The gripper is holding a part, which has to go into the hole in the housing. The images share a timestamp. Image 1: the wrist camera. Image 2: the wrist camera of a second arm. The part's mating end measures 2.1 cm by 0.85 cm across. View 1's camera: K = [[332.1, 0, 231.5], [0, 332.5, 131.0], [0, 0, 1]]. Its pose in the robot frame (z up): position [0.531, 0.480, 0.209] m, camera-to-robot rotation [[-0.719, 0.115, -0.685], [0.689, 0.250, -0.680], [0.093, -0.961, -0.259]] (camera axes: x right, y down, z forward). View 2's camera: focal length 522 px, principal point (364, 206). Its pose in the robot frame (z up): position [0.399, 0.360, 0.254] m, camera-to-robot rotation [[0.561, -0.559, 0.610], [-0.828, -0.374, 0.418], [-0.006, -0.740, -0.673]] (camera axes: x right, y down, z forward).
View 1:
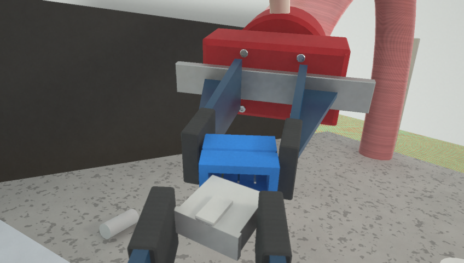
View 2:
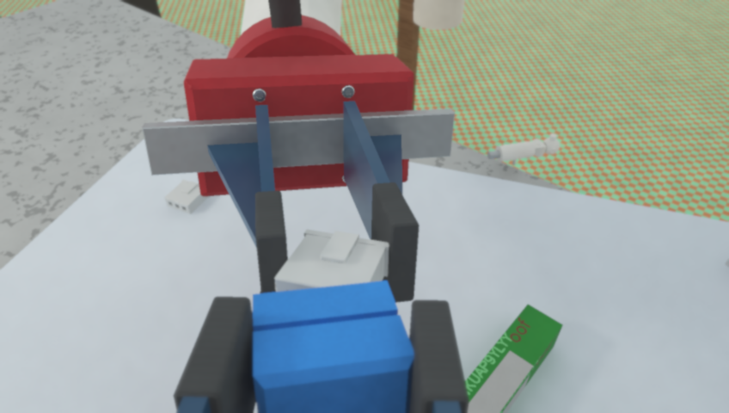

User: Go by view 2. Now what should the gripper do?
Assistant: Swing the part's rear end 26.6° left and 3.1° to the near side, pivoting on its leading end. Then guide it straight in.
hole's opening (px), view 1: (238, 184)
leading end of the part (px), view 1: (238, 193)
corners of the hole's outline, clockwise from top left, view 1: (208, 172), (269, 175), (267, 195), (208, 193)
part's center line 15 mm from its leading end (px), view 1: (216, 220)
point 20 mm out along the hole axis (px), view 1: (237, 224)
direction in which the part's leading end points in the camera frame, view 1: [0.48, -0.41, 0.78]
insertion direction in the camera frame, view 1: [0.04, -0.48, 0.88]
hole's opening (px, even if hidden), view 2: (322, 316)
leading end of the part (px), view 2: (318, 301)
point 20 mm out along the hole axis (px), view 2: (312, 264)
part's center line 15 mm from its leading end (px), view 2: (339, 265)
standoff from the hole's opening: 5.1 mm
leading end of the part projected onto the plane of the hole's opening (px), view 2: (320, 316)
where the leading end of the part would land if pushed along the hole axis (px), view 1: (239, 184)
